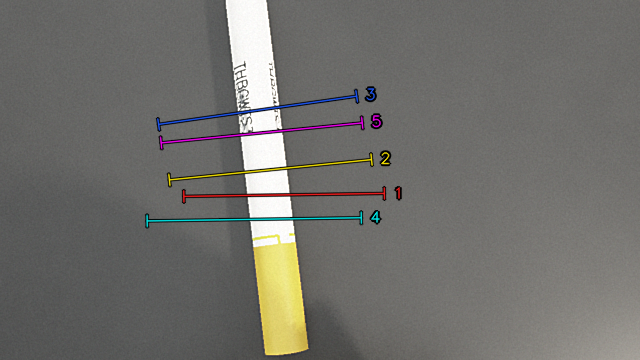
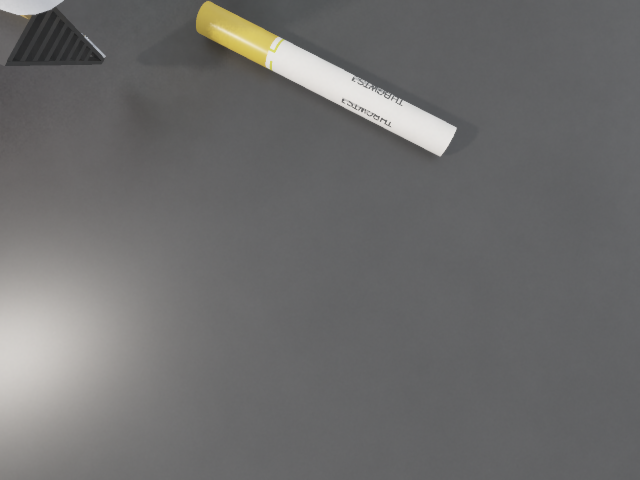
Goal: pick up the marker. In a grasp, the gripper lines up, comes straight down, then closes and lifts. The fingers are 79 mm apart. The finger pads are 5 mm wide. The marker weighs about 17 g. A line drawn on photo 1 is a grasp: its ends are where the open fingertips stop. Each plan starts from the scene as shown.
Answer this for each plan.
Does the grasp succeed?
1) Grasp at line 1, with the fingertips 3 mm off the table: Yes.
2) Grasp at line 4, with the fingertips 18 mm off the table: No.
